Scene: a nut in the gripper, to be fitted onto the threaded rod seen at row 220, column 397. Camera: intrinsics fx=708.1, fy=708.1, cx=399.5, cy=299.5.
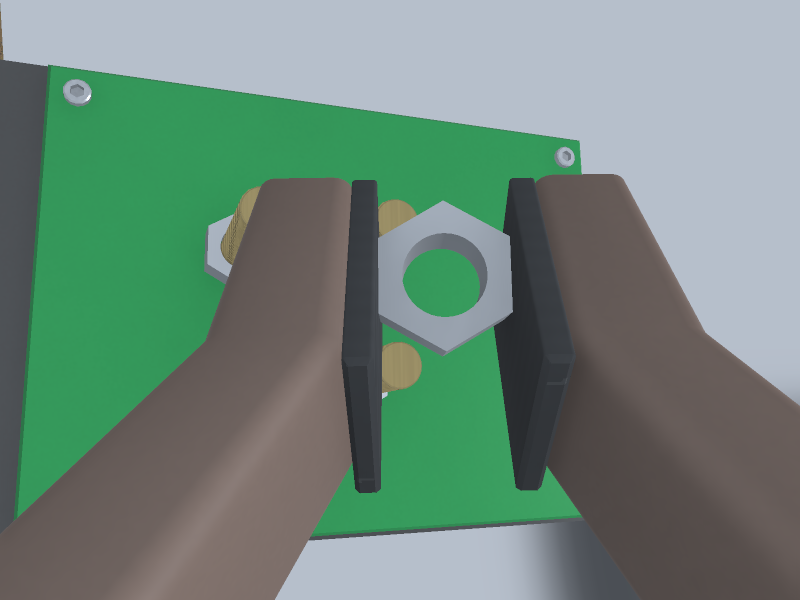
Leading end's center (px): (440, 286)
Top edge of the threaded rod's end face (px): (397, 199)
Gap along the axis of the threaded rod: 41 mm
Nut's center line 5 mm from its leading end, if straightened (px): (460, 277)
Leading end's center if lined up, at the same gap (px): (517, 124)
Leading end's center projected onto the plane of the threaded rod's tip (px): (339, 335)
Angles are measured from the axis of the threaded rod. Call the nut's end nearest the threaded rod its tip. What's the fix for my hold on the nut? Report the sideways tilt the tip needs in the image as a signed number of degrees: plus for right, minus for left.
-20.3°
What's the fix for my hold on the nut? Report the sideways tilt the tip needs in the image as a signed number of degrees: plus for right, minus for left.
-20.3°
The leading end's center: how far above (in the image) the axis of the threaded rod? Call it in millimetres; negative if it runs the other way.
-20
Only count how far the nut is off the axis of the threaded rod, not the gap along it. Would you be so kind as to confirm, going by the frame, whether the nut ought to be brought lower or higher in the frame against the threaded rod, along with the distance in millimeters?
Higher, 20 mm
